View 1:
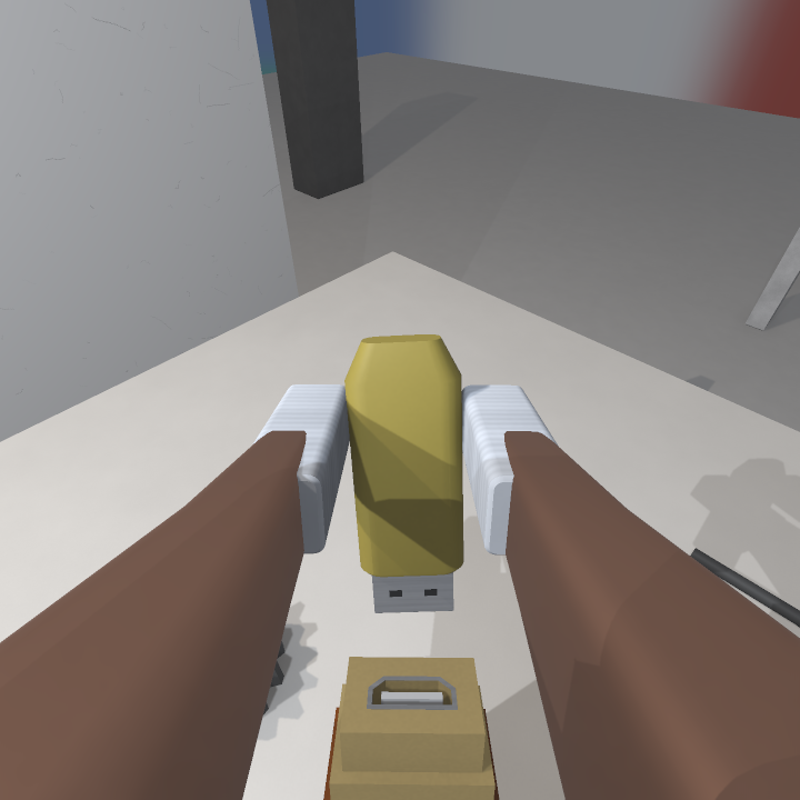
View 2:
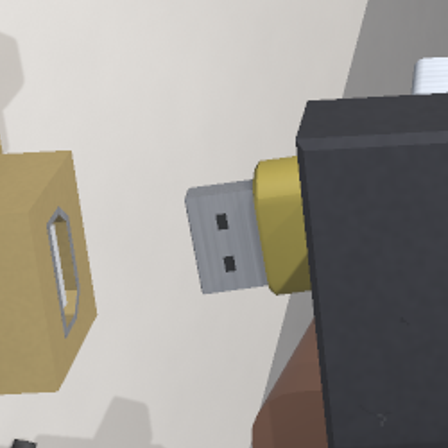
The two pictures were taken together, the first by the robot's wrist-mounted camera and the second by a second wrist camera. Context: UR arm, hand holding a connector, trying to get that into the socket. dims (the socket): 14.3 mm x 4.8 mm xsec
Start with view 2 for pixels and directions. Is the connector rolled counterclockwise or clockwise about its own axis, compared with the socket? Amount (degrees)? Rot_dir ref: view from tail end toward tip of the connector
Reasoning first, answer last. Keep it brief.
Across its tip, its midline runs from (186, 189) to (204, 284)
Matched to the socket, that would run from (186, 189) to (204, 284)
So it's rolled about 0°
Answer: 0°

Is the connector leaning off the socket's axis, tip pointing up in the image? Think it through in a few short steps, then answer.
Tip at (195, 237)
10 mm back along its center line: (271, 227)
If it were straight, that would be at (271, 233)
The difference has a component of 6.2 px up in the image
At about 8.02 px/mm, that's 6.2 / 8.02 = 0.8 mm
Its tail end leans asin(0.8 / 10) = 5° that way, so its tip points down in the image
Answer: No

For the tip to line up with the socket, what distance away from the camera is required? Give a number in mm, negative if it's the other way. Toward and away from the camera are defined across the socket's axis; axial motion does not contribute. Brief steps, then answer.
View 2: tip at (195, 237), socket at (65, 267)
View 1: tip at (414, 604), socket at (411, 692)
Let g be the gap along the axis, d the offset away from view 2's camera, and s the offset downward in view 2
s ≈ -2.7 mm
In view 2 it looks 16.0 mm out along the axis: 0.94 g + 0.35 d = 16.0
In view 1 it looks 0.2 mm across the axis (right is positive): 0.51 d + 0.86 s = 0.2
Solving: g = 15.2 mm, d = 4.9 mm
Answer: -4.9

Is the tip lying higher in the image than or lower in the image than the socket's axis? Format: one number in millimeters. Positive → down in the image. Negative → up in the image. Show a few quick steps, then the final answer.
Tip at (195, 237), socket at (65, 267)
Gap along the axis ≈ 15.2 mm
Pushed straight in, it lands at (80, 244)
Its miss has a component of 22.3 px up in the image
Scale that way ≈ 8.23 px/mm
Offset = 22.3 / 8.23 = 2.7 mm
Answer: -2.7
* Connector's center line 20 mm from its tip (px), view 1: (409, 506)
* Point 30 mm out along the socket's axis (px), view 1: (413, 558)
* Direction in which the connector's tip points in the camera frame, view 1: [0.05, 0.95, 0.30]
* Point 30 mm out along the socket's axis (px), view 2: (301, 254)
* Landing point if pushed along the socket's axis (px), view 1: (413, 665)
